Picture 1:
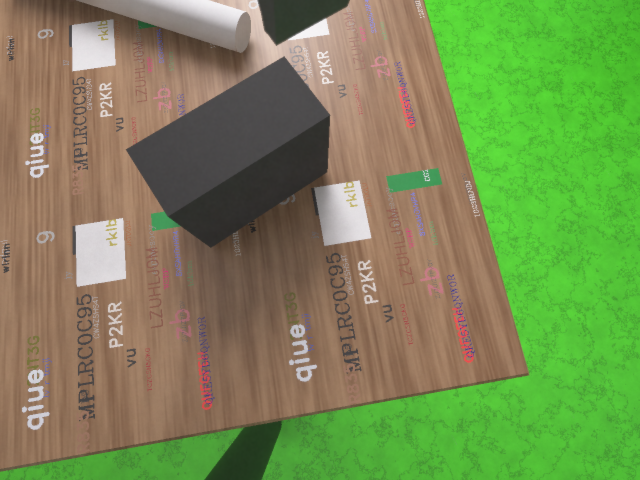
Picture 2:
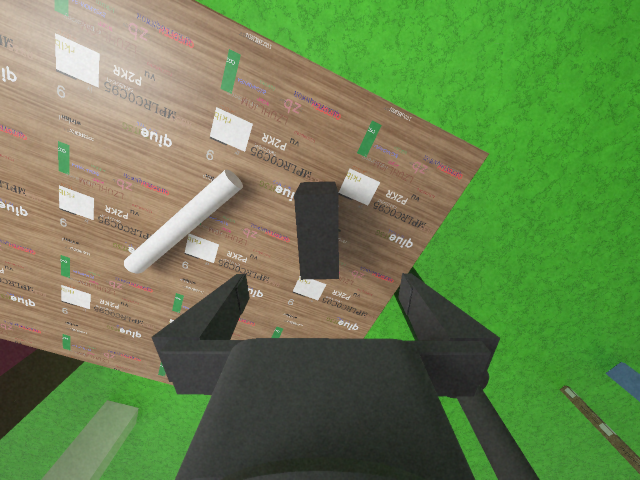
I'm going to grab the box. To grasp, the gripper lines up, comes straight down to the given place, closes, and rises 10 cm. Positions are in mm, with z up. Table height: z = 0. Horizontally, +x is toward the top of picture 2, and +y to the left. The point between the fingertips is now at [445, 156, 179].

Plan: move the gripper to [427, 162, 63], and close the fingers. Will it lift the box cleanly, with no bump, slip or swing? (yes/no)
yes

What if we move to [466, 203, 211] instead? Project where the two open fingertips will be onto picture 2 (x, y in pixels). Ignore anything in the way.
[110, 286] and [318, 286]

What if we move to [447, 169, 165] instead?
[233, 270] and [372, 270]
